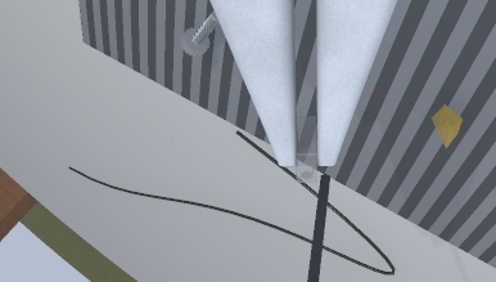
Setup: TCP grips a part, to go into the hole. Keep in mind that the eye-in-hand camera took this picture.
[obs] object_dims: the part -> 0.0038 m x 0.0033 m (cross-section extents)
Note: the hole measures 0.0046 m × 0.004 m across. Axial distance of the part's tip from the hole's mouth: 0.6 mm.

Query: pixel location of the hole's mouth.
(306, 175)
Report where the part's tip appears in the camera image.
(325, 177)
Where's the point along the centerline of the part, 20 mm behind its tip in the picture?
(320, 221)
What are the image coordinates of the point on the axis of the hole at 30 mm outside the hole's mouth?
(306, 245)
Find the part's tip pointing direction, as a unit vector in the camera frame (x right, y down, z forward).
[0.09, -0.72, 0.69]
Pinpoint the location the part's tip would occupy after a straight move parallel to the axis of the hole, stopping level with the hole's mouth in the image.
(325, 175)
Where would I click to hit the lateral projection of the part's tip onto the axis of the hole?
(306, 176)
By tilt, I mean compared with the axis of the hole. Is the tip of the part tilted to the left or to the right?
The tip is tilted to the right.
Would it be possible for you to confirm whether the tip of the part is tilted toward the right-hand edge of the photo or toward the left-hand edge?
It is tilted toward the right-hand edge.
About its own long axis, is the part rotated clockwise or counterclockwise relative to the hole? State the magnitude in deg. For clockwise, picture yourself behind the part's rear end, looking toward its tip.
Can't tell exactly from this view: somewhere between 33° clockwise and 7° counterclockwise. I'd look again from closer, or from another side.
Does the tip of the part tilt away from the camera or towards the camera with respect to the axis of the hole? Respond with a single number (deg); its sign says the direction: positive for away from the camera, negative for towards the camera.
0
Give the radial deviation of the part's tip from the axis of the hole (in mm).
6.6 mm
